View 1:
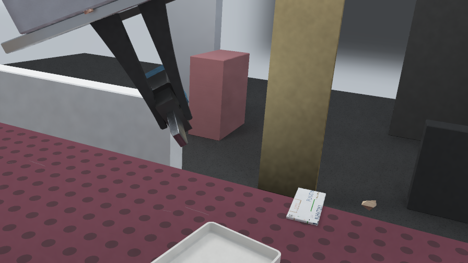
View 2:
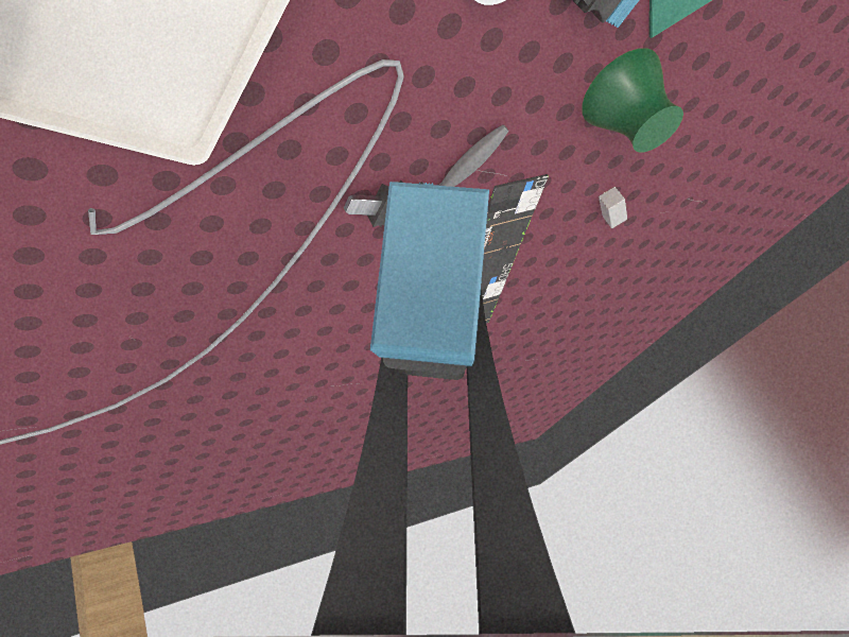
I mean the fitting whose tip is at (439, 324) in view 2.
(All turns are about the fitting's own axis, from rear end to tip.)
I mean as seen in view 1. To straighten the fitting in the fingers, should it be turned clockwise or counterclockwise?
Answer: Clockwise
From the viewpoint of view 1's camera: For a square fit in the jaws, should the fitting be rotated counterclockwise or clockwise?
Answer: Clockwise
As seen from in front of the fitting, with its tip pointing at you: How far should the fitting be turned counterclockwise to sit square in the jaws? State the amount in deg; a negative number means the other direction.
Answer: -7
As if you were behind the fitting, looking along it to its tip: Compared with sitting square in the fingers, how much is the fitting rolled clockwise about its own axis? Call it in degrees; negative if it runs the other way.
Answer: +7
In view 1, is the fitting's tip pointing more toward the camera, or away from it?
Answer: Toward
